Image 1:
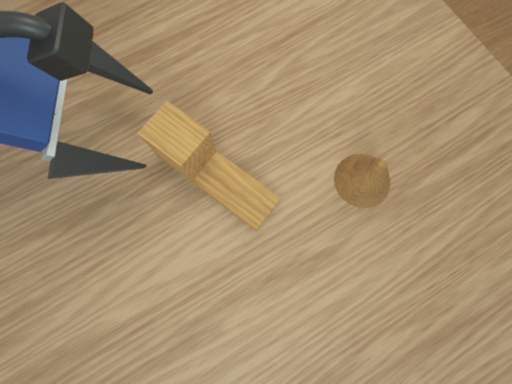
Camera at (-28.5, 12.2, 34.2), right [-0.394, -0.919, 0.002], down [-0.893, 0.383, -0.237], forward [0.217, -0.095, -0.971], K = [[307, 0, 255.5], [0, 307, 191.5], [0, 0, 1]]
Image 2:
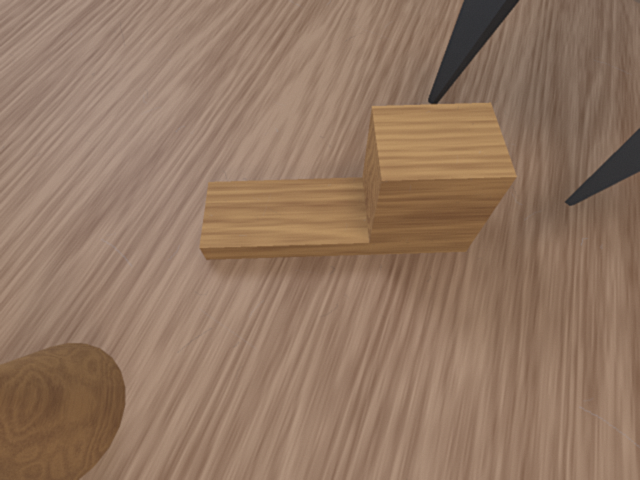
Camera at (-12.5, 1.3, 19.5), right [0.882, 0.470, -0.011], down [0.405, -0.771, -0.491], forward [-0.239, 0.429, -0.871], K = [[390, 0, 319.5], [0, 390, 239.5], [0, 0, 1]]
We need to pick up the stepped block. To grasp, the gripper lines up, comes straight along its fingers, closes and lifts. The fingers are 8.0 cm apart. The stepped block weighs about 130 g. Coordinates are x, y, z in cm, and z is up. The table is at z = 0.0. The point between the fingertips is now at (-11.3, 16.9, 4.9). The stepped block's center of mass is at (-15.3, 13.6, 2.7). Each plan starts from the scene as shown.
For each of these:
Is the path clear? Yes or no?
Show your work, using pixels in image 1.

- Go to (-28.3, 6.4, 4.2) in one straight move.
Path of the gripper's tip: (148, 128) to (309, 240)
Height above the table: 4.9 cm to 4.2 cm
After 3.3 cm, a finger hits the stepped block at (169, 105).
Answer: No

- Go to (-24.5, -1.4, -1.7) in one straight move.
Path of the gripper's tip: (148, 128) to (346, 189)
Height above the table: 4.9 cm to -1.7 cm
After 11.5 cm, the body of the gripper hits the stepped block at (183, 126).
Answer: No

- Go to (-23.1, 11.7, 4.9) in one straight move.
Path of the gripper's tip: (148, 128) to (238, 212)
Height above the table: 4.9 cm to 4.9 cm
After 2.8 cm, a finger hits the stepped block at (170, 109).
Answer: No
